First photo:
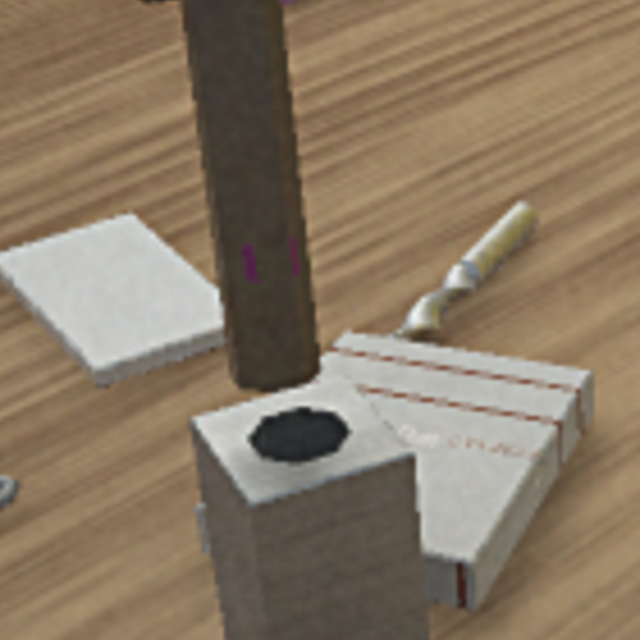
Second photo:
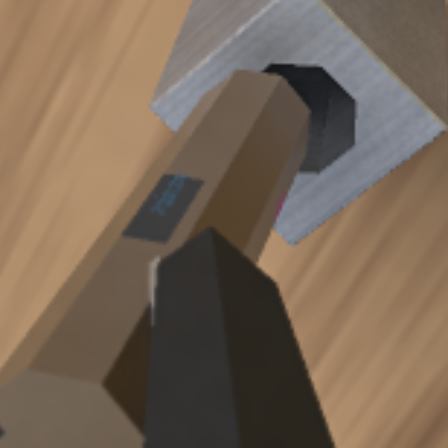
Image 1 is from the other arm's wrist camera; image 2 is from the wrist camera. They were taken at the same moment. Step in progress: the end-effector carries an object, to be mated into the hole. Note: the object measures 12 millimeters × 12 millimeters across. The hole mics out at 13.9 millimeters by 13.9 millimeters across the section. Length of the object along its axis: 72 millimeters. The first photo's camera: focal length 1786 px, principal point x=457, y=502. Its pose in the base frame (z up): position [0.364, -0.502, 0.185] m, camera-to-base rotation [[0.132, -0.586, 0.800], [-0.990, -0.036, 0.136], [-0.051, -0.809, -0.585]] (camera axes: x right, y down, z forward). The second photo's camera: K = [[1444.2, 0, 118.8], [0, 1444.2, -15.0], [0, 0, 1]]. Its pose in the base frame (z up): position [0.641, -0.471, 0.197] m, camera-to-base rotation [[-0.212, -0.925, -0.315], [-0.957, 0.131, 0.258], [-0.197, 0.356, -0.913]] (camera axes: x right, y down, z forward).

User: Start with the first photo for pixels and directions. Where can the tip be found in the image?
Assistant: x=276, y=375
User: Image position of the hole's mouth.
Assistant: x=299, y=434
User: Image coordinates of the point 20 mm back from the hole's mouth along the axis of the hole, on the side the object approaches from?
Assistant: x=284, y=311
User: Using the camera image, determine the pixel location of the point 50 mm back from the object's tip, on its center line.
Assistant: x=232, y=16
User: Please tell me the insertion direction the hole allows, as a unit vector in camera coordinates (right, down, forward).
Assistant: [0.05, 0.81, 0.58]
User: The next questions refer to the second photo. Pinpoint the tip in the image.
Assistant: x=254, y=123
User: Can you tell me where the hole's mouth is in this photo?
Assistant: x=295, y=119
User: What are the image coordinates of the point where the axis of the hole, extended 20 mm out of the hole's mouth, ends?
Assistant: x=278, y=204
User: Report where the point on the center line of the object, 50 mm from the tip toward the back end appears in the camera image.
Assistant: x=142, y=315
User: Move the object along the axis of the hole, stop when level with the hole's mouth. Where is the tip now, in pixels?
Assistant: x=261, y=94
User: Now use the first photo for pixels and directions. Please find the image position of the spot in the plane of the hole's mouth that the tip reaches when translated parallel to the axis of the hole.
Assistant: x=281, y=420
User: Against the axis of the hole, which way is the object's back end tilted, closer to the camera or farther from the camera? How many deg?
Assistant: Farther, 9°
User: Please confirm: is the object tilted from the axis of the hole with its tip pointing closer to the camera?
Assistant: Yes
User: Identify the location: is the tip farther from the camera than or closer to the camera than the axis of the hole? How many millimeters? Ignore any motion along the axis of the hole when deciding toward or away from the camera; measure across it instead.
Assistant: Farther, 4.3 mm
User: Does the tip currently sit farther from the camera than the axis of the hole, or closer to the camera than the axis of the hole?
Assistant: Farther
